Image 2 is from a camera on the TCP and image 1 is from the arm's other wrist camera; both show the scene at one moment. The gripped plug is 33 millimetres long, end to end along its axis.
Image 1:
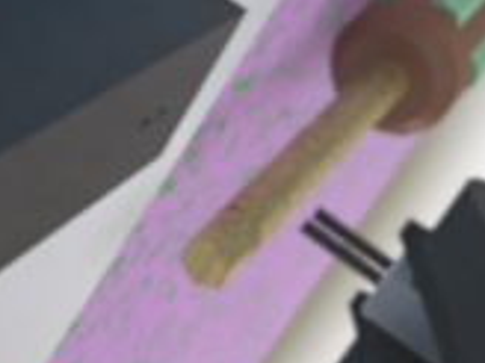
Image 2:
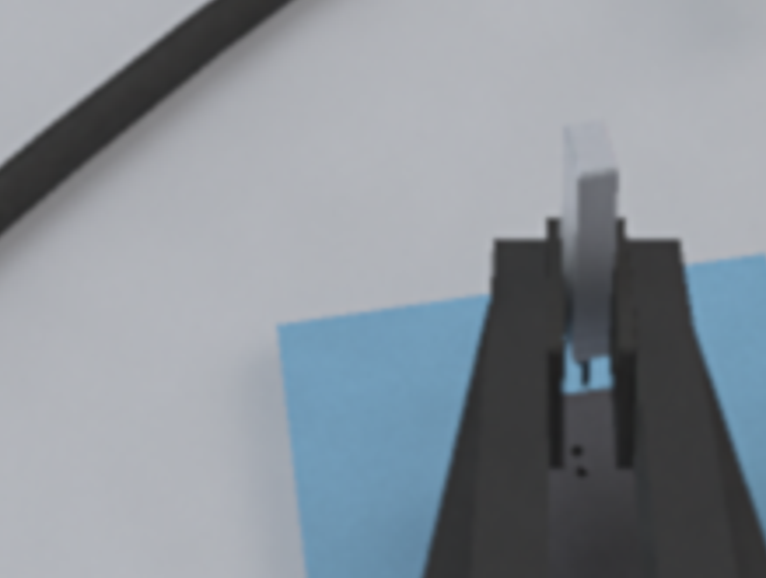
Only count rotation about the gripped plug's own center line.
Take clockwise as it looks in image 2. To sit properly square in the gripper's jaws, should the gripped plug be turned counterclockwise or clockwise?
clockwise
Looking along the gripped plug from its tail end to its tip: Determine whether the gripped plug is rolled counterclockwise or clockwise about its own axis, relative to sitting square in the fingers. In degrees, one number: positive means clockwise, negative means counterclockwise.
-11
